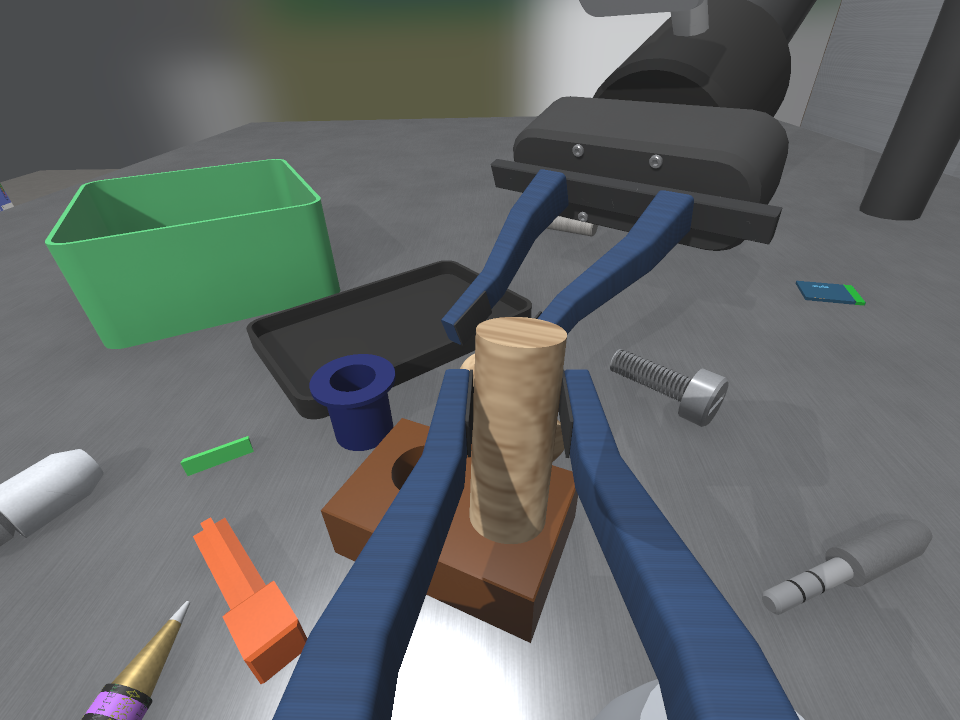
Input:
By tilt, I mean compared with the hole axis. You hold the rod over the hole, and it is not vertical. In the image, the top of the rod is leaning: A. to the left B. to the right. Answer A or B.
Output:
B

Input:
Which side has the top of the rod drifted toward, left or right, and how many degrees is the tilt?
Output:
Right, 4.5°

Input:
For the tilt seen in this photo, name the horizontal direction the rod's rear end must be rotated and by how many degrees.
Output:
Left, 4.5°

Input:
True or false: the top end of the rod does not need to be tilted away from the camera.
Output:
True

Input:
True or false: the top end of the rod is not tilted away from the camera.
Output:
False

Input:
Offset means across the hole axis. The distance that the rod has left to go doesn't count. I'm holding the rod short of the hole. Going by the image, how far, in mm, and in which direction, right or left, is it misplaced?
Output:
24.2 mm, right

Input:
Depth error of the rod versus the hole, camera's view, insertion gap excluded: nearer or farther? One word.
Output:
nearer

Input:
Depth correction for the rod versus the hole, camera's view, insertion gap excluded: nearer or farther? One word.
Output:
farther
